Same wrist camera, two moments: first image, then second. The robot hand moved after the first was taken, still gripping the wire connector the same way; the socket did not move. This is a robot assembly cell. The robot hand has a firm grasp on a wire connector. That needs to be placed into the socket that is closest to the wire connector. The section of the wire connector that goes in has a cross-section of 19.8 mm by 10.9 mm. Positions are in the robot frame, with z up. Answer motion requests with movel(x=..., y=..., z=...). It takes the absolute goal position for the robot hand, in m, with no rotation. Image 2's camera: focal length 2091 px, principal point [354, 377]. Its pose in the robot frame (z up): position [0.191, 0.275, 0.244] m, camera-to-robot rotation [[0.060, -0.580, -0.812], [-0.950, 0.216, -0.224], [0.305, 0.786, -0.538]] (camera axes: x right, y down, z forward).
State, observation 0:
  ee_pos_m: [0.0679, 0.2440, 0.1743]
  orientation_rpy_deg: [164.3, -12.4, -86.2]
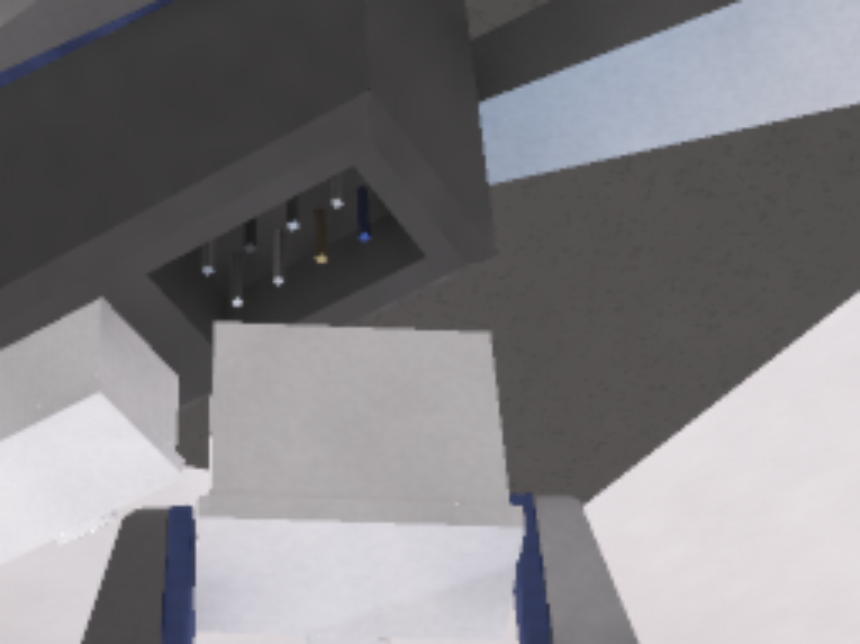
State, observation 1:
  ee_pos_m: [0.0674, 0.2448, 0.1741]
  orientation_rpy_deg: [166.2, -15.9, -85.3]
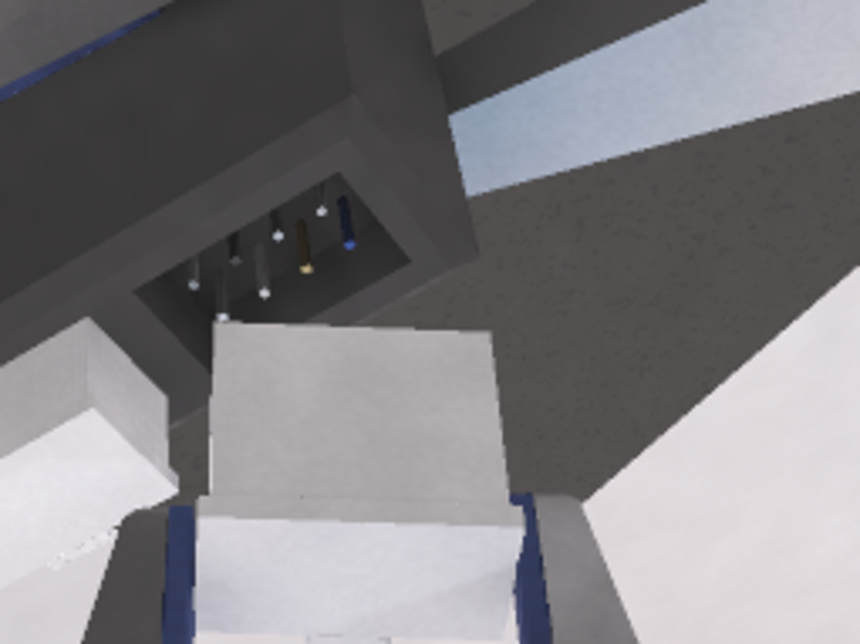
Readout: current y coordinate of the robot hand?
0.2448
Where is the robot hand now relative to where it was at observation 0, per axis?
[-0.0005, 0.0008, -0.0002]
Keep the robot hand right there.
movel(x=0.0674, y=0.2448, z=0.1741)
